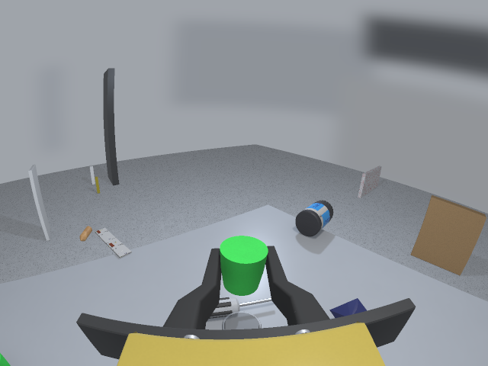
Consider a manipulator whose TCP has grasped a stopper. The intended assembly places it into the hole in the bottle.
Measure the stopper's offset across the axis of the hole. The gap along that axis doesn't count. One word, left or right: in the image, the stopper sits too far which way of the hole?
left
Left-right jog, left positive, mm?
-2.6 mm
